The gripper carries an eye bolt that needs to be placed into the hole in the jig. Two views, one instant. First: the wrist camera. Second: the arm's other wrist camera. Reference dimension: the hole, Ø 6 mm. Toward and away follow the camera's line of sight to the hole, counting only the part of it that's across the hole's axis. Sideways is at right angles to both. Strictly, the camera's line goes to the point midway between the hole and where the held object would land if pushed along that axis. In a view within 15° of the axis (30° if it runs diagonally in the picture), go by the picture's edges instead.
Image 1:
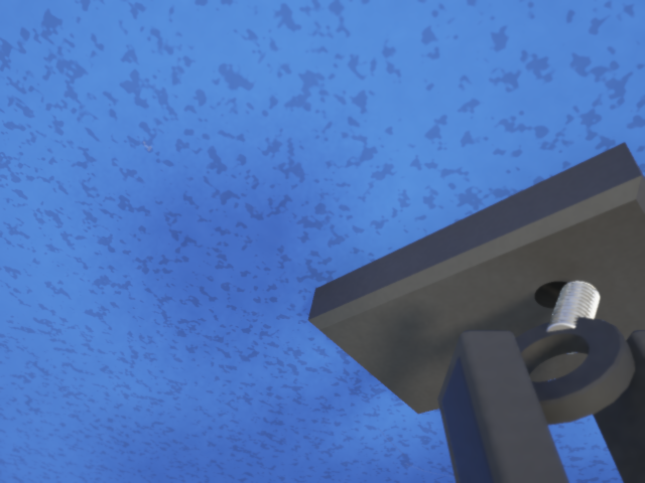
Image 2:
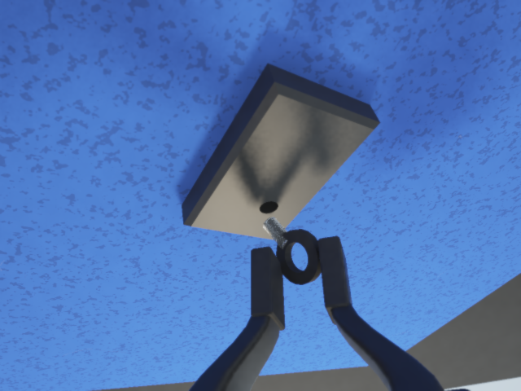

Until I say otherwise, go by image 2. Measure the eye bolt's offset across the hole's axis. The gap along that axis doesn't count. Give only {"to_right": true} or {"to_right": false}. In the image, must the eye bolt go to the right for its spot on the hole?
{"to_right": true}
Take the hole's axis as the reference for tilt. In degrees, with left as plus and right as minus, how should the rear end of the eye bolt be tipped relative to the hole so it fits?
+24°
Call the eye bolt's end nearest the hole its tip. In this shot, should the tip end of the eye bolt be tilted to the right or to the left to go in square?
It should be tilted to the right.
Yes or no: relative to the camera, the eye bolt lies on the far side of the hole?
Yes
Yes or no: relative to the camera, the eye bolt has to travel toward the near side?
Yes
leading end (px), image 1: (580, 294)
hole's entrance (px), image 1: (556, 295)
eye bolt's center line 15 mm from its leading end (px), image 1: (557, 364)
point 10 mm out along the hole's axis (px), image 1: (568, 350)
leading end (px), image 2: (268, 222)
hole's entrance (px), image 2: (268, 207)
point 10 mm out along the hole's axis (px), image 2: (275, 233)
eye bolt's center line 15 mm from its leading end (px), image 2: (298, 255)
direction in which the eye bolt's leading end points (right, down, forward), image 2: [-0.57, -0.62, 0.54]
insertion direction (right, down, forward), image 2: [-0.19, -0.76, 0.63]
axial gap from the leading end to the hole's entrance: 2.8 mm
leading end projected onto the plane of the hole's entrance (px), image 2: (267, 215)
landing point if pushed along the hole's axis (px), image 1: (576, 280)
